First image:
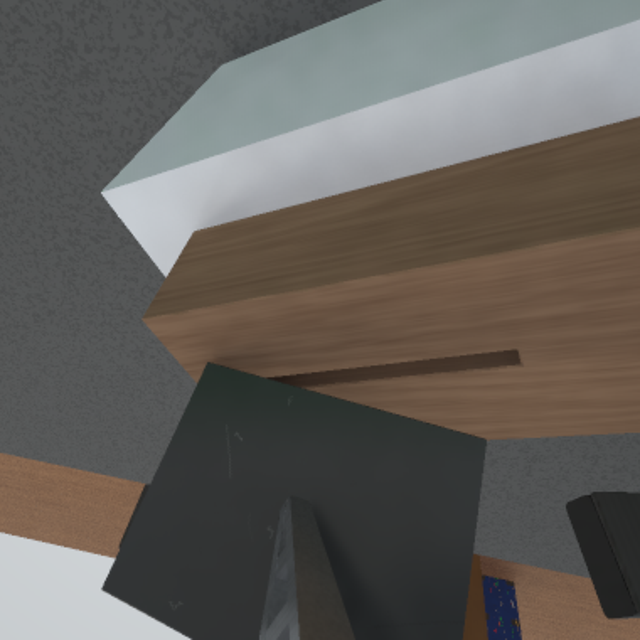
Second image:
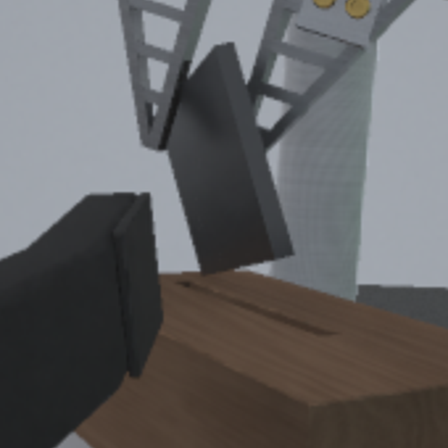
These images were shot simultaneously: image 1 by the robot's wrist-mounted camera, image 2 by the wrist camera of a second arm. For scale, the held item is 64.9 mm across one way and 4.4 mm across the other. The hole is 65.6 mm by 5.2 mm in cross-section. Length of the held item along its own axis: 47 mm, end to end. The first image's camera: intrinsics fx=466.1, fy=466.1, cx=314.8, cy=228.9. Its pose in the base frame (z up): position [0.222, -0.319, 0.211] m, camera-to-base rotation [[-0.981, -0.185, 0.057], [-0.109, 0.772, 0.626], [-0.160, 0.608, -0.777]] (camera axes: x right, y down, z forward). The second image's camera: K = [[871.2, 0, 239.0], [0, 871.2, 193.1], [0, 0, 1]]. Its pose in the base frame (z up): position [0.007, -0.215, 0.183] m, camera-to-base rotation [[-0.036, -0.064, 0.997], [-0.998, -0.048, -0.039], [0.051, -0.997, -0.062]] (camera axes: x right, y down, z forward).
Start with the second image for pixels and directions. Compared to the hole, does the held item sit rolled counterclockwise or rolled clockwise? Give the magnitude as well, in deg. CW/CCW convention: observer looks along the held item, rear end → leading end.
Clockwise, 13.6°

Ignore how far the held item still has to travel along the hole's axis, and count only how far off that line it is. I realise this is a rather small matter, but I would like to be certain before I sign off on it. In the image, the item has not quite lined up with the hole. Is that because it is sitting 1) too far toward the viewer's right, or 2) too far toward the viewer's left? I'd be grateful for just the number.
2

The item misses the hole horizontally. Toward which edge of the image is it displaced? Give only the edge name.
left

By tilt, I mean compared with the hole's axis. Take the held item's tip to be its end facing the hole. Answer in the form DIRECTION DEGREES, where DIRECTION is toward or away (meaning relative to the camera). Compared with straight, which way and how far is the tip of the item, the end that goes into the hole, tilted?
toward 7.3

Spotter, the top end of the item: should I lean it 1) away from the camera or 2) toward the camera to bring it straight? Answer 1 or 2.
2

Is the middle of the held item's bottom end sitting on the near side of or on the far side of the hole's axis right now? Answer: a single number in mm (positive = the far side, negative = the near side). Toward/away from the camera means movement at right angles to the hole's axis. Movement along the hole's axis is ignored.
+7.6

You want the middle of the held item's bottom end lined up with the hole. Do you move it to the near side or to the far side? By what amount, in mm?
Near side, 7.6 mm

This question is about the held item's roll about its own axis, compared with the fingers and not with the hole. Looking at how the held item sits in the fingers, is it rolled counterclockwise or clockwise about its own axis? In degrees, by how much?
Counterclockwise, 29.5°
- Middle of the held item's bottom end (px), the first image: (333, 398)
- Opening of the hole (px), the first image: (370, 374)
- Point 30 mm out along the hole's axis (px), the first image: (359, 512)
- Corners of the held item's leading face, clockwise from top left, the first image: (207, 361), (487, 438), (485, 444), (214, 368)
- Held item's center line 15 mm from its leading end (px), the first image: (311, 470)
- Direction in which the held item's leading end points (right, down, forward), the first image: [0.32, -0.79, 0.52]
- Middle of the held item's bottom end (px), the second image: (241, 267)
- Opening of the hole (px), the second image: (245, 304)
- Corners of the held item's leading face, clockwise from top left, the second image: (201, 276), (216, 272), (294, 254), (275, 260)
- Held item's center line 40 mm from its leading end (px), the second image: (197, 110)
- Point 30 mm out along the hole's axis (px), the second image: (252, 177)
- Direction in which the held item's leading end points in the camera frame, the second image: [0.27, 0.96, -0.06]
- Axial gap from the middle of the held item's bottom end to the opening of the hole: 7.6 mm
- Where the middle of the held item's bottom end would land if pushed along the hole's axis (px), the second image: (240, 298)
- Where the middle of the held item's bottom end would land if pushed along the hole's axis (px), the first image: (337, 370)

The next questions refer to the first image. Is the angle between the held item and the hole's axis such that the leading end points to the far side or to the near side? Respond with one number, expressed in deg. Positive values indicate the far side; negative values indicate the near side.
-17.8

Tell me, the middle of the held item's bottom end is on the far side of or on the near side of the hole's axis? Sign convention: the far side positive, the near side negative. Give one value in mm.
+0.3

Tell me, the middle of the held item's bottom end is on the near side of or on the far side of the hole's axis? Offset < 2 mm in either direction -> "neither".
neither
